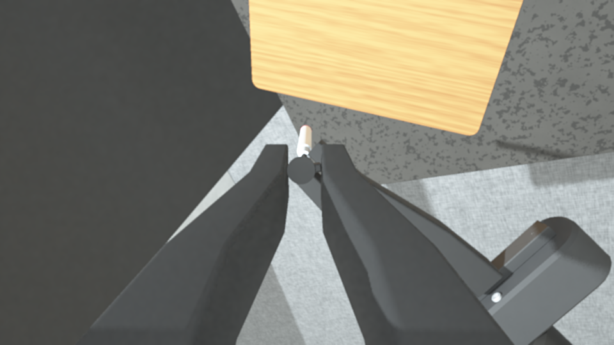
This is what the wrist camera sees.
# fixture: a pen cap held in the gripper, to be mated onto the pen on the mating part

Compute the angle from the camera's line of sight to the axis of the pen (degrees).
11°
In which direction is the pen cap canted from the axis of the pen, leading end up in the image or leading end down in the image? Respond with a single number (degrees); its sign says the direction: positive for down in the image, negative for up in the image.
+10
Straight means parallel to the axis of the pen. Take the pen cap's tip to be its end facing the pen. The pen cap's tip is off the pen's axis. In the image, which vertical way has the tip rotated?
Down
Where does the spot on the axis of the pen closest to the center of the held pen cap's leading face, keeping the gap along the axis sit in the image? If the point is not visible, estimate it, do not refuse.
(302, 171)
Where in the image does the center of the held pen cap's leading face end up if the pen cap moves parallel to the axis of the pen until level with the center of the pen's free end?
(303, 156)
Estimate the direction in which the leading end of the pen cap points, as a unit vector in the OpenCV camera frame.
[0.01, -0.04, 1.00]
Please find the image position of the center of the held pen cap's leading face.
(302, 167)
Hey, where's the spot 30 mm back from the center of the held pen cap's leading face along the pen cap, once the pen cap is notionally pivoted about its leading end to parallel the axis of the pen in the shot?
(301, 184)
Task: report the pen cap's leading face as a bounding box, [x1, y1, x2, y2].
[291, 156, 314, 178]
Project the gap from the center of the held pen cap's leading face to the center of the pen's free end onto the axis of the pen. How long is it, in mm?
Can't tell exactly from nearly end-on: about 21 to 44 mm. A side view would help.
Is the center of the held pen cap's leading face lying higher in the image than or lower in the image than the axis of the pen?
higher
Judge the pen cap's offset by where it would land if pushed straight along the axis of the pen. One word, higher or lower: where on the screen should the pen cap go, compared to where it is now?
lower
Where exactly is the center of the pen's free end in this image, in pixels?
(303, 159)
